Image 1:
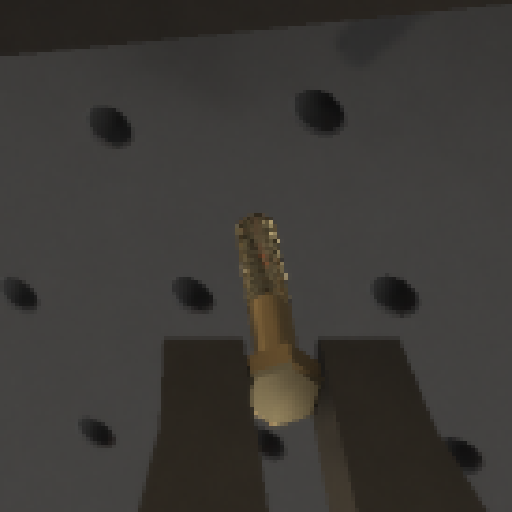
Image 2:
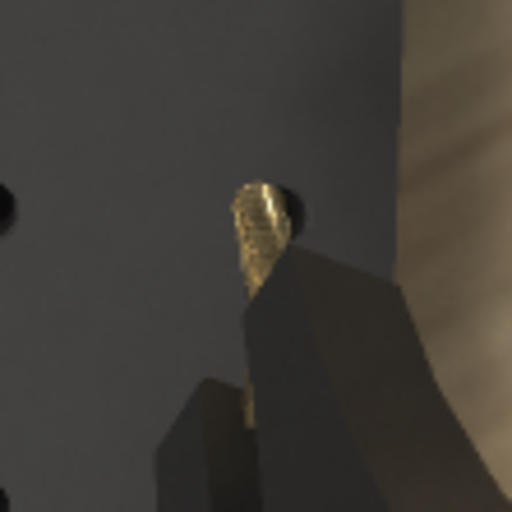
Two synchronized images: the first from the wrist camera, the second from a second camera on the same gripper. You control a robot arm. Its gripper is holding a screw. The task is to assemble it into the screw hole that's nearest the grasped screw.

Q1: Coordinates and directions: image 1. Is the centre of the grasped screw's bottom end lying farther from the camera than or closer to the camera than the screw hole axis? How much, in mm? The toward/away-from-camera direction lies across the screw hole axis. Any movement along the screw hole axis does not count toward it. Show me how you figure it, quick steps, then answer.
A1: Leading end at (255, 229), screw hole at (317, 112)
Gap along the axis ≈ 10.6 mm
Pushed straight in, it lands at (307, 139)
Its miss has a component of 28.3 px farther from the camera
Scale that way ≈ 9.45 px/mm
Offset = 28.3 / 9.45 = 3.0 mm
Final answer: 3.0 mm farther

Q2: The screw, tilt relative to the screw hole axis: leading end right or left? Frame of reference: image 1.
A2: Left

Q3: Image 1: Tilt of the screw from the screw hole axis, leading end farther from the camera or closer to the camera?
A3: Farther
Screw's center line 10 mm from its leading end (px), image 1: (269, 310)
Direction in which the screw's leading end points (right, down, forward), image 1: [-0.01, -0.53, 0.85]
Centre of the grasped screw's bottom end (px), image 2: (258, 201)
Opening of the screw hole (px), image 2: (276, 216)
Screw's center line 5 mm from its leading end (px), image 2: (266, 250)
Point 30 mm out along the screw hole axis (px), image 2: (350, 270)
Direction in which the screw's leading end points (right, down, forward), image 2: [-0.01, -0.53, 0.85]
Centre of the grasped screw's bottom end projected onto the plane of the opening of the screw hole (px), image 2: (239, 188)
